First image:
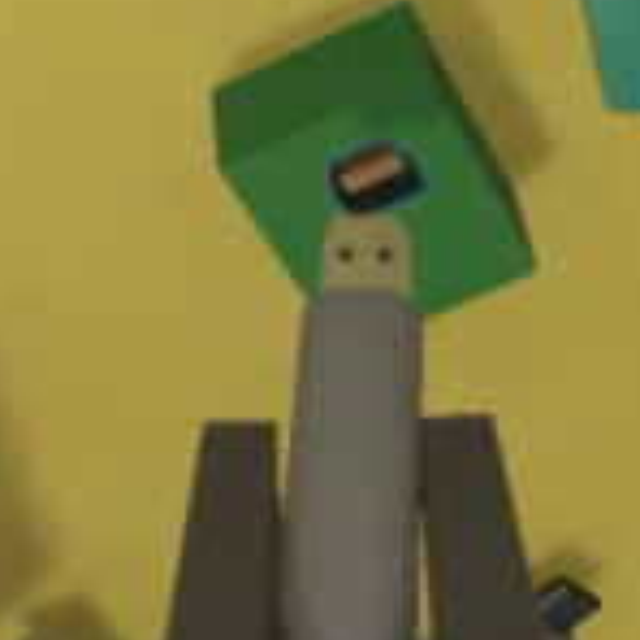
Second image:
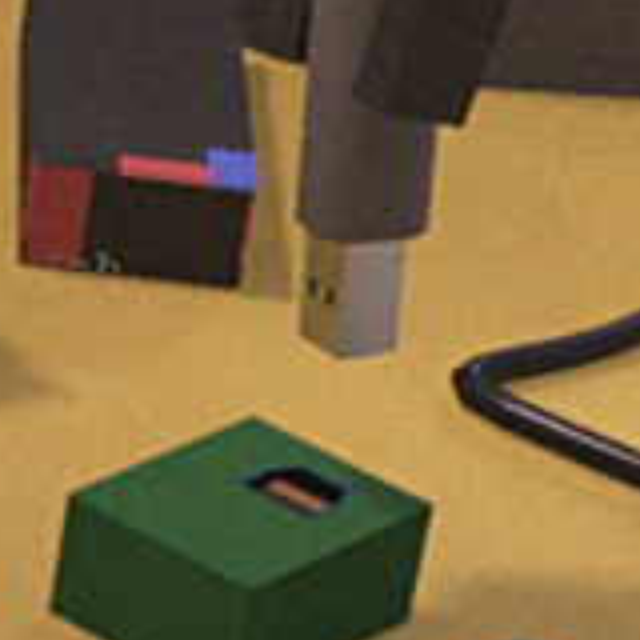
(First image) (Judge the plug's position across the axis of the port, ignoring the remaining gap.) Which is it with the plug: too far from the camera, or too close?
Too close to the camera, 4.2 mm.
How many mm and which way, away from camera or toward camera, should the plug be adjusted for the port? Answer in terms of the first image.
4.2 mm away from the camera.
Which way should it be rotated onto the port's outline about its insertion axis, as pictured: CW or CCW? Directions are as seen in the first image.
CCW
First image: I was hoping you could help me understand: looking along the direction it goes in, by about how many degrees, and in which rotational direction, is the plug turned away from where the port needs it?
25° clockwise
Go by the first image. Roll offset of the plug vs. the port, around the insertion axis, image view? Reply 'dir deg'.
cw 25
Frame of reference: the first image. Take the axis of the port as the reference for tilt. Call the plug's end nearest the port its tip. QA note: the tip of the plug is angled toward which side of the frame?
Right
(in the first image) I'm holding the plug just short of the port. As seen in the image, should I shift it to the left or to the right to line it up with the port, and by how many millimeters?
To the right, 1.8 mm
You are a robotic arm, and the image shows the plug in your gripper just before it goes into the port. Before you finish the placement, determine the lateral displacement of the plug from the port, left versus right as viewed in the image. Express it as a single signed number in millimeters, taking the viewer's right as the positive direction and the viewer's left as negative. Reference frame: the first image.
-1.8 mm
